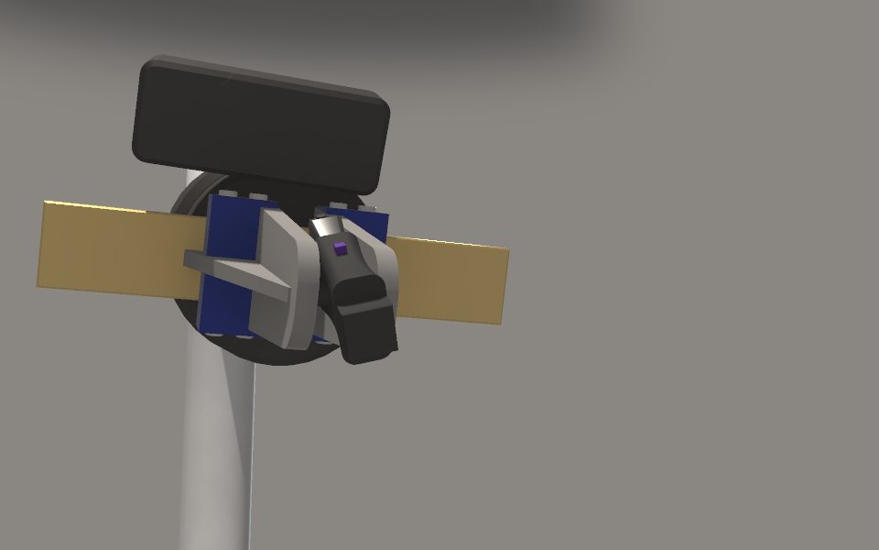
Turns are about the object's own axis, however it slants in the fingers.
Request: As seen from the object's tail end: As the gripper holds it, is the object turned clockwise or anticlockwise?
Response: Clockwise
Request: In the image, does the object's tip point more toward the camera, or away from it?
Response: Toward
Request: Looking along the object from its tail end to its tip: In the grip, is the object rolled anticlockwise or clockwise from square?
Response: Clockwise
